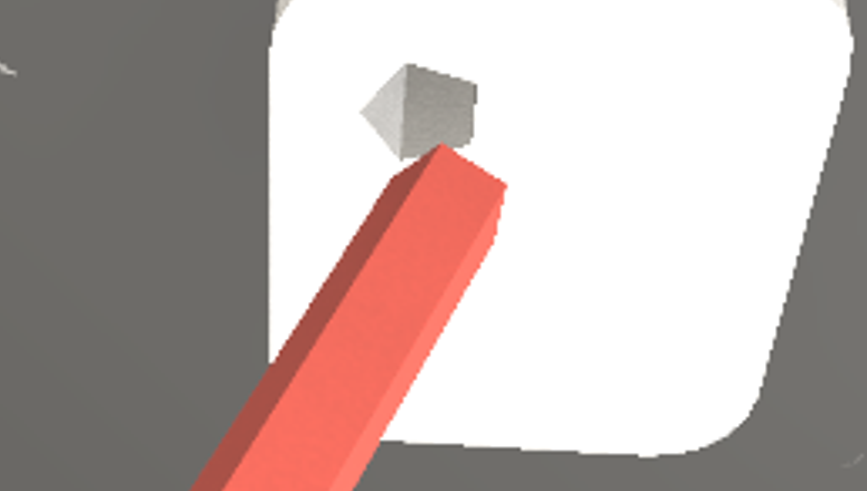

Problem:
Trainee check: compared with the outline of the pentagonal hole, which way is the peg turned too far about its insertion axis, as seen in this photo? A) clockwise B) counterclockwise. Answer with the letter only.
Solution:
A
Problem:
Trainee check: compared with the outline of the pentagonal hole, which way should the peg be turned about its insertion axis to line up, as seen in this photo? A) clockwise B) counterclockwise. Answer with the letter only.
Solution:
B
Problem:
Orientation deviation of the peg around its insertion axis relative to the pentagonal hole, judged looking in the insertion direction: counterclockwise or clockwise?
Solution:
clockwise
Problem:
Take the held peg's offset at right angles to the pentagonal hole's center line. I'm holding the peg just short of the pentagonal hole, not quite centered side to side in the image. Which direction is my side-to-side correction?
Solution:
Leftward.
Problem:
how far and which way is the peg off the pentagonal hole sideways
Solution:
3.3 mm right
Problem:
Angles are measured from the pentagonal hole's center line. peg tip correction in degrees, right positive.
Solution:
-19
